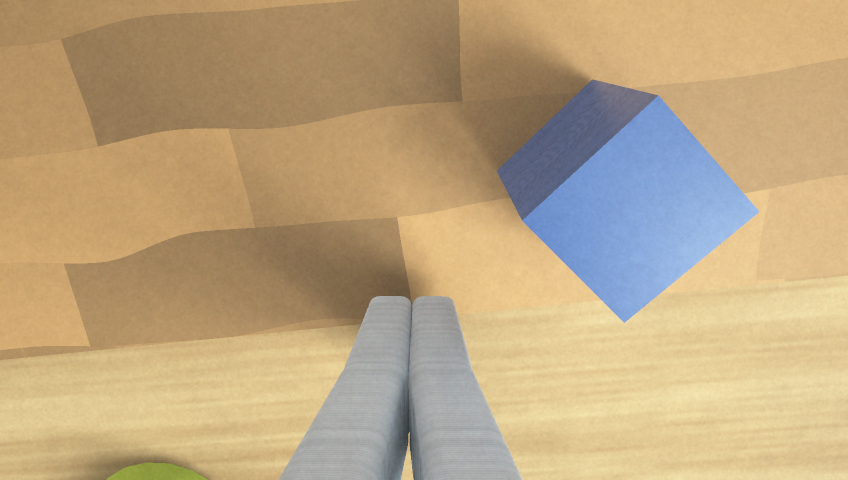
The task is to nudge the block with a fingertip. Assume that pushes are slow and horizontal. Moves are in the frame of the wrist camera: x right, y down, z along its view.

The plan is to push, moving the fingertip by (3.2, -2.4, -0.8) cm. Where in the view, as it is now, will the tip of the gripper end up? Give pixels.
(573, 221)

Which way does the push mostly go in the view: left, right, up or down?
right

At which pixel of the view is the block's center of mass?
(606, 188)

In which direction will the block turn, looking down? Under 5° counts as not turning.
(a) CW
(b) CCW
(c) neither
b
